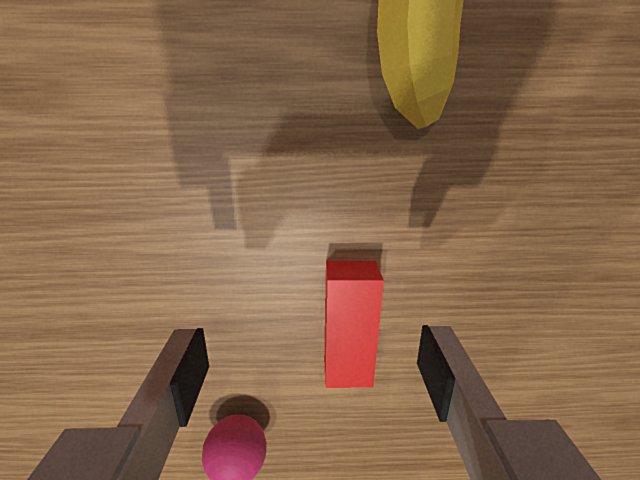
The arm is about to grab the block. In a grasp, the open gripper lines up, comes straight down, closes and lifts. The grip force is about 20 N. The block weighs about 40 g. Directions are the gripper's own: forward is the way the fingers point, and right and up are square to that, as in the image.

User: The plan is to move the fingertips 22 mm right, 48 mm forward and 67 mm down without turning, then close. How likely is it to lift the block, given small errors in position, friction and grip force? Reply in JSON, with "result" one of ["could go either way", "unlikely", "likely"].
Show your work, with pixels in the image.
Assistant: Open fingertips: (282, 381) and (419, 378)
Their height above the table: 17 mm
Way in: clear.
The fingers overlap it by 5 mm from their tips.
Width at the pads: 27 mm
Once gripped, the pads press on it head-on.
Weight: about 40 g
Center of mass: (350, 325), 32 mm horizontally from the middle of where it's gripped
The pads can hold that.
Answer: {"result": "likely"}
